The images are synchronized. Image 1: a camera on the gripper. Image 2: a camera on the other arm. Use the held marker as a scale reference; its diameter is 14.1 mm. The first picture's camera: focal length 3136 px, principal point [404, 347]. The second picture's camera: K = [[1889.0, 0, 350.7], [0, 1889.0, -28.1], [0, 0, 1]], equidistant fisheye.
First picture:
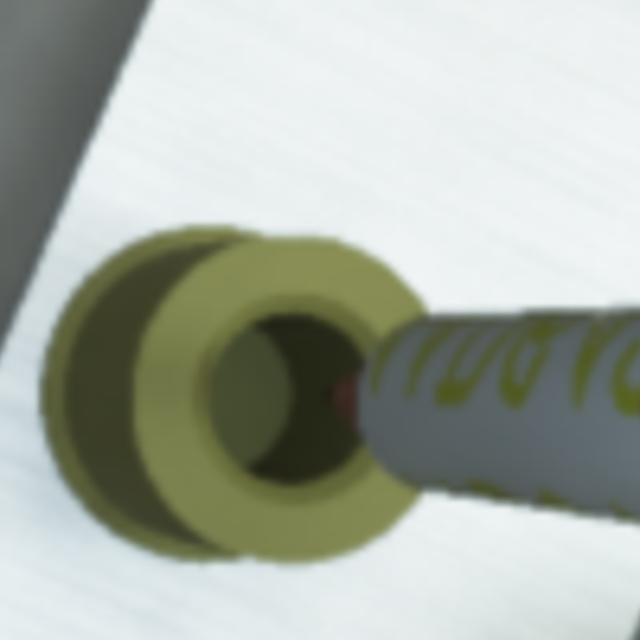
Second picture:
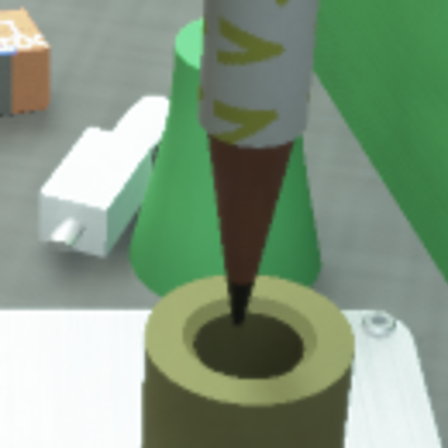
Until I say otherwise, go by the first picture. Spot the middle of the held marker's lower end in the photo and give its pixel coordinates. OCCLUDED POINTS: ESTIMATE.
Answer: [331, 397]

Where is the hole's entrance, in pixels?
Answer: [296, 399]

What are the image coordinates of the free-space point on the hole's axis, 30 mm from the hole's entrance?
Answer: [396, 405]

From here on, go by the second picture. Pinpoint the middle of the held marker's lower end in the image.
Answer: [237, 323]

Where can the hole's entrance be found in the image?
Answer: [249, 336]

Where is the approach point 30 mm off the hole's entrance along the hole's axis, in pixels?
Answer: [263, 150]

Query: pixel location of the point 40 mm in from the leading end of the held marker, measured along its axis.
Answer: [255, 71]

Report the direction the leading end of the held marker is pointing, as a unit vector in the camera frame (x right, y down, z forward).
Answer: [-0.09, 0.89, 0.45]

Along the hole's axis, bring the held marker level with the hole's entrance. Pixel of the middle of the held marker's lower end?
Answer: [237, 324]

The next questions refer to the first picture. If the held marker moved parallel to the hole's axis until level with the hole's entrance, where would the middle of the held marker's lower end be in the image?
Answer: [331, 397]

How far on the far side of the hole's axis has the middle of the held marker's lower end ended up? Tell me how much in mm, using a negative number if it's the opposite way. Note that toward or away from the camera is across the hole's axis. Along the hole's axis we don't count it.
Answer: +3.1

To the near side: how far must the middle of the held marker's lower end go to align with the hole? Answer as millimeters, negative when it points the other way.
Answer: +3.1

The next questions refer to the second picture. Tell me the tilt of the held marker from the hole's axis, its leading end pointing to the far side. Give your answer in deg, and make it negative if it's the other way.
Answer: 0

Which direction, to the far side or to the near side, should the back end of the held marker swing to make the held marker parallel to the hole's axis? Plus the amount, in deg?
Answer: 0 deg
